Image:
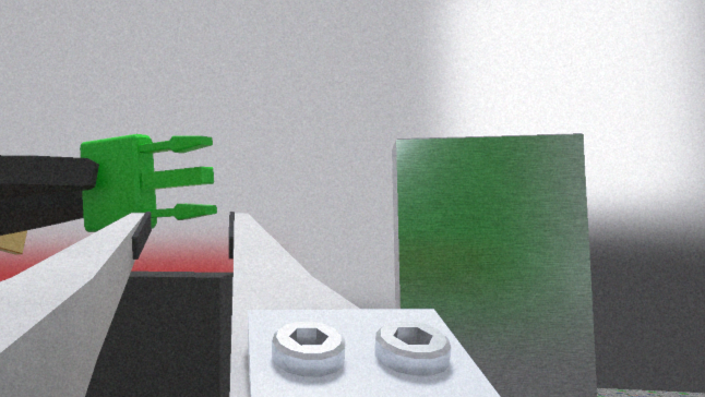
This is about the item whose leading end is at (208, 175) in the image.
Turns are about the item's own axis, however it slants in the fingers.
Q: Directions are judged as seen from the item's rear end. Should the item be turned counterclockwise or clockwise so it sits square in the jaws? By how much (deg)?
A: 18 deg counterclockwise
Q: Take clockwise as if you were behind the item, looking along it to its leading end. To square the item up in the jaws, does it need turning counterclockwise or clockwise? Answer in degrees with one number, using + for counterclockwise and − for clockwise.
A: 18
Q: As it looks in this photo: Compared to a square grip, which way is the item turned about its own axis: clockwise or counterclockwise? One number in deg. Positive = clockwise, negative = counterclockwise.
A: -18
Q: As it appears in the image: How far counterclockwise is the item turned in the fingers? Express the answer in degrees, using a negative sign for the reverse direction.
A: 18
